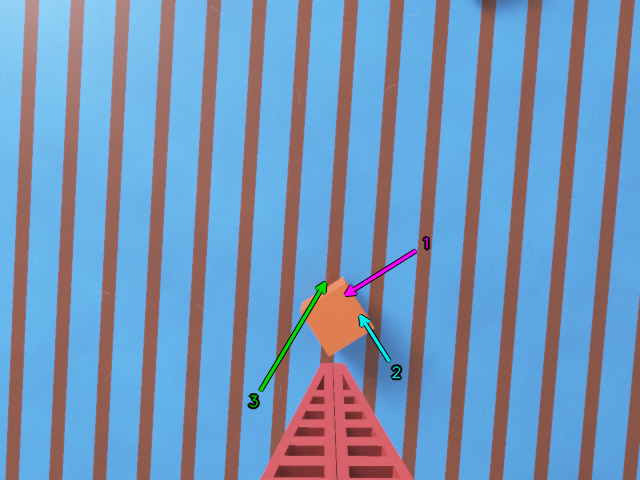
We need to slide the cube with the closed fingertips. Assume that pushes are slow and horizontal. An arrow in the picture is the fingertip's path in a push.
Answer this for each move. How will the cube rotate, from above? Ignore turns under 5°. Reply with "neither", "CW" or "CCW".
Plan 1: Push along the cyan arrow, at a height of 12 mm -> CCW
